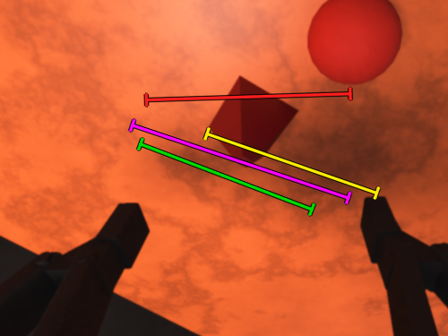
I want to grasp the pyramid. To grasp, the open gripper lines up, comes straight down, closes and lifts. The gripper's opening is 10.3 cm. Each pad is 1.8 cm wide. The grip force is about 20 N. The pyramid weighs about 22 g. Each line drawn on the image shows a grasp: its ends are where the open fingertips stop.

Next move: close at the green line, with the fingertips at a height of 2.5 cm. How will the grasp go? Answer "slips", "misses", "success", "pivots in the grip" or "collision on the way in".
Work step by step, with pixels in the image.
Open fingertips: [140, 144] and [311, 209]
Way in: clear.
Between the pads: nothing. They close 0.8 cm to the side of it.
Answer: misses
